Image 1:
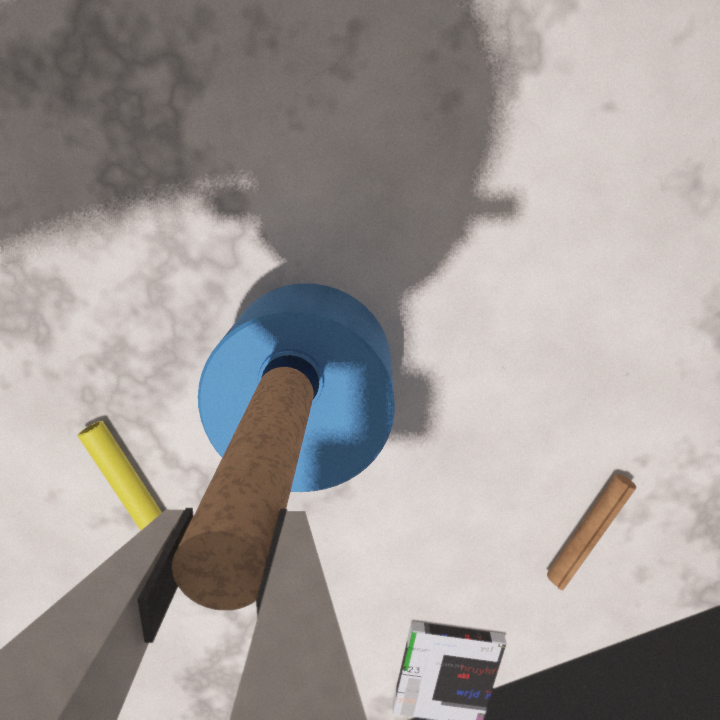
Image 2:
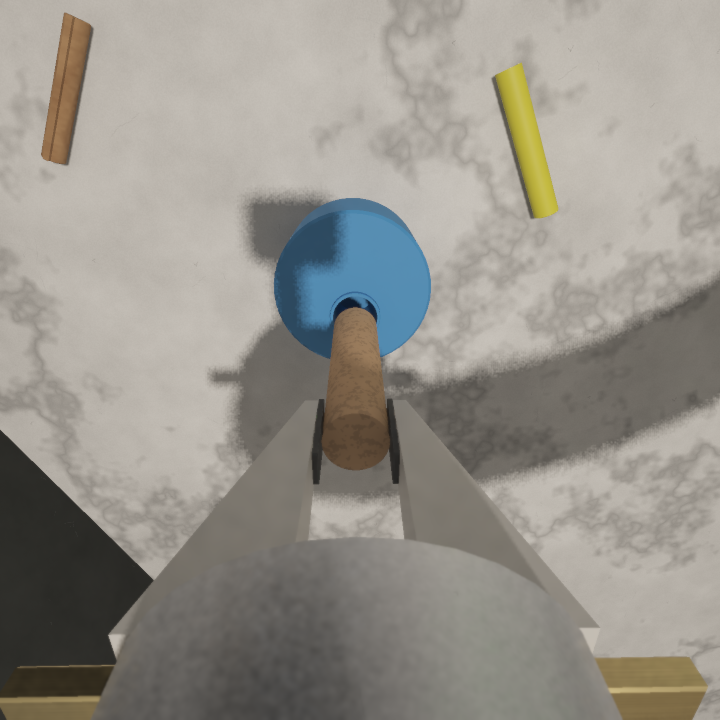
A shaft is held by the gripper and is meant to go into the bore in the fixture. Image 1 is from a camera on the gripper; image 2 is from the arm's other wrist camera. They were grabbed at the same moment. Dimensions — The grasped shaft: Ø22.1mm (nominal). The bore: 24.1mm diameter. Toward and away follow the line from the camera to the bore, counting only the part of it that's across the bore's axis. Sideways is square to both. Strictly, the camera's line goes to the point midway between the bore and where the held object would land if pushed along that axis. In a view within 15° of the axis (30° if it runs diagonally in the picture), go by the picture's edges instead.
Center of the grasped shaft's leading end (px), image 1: (285, 393)
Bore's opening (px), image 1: (290, 382)
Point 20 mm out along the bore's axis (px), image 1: (283, 402)
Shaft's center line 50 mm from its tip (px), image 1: (262, 456)
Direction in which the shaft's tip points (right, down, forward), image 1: [0.02, -0.34, 0.94]
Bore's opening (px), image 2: (355, 317)
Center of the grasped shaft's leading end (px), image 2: (355, 327)
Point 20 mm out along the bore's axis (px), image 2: (355, 331)
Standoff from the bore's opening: 13.2 mm
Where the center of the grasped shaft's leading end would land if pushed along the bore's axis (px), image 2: (355, 319)
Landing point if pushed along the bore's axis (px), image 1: (290, 380)
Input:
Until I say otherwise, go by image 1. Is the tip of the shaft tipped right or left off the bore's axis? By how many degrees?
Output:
0.0°
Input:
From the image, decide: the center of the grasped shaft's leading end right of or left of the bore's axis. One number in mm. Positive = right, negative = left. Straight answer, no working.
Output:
-0.4
